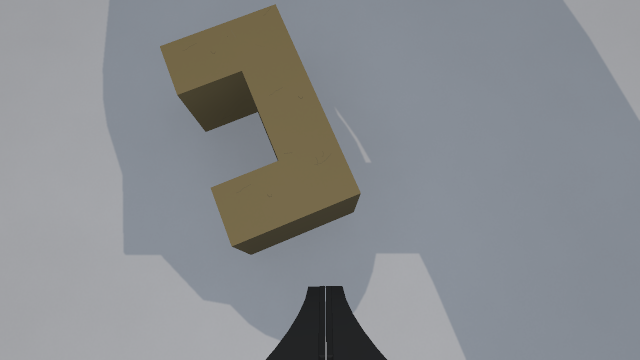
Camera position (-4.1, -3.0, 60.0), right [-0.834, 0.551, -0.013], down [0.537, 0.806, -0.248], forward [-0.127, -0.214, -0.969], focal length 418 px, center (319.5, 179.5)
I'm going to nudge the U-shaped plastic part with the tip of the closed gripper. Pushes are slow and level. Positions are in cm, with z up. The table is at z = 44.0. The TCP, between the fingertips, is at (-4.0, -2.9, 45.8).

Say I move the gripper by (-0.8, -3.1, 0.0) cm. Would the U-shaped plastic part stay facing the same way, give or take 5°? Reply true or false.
true

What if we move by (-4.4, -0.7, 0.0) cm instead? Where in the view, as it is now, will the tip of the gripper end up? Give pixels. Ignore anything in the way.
(421, 201)

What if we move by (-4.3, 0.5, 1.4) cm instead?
(452, 225)
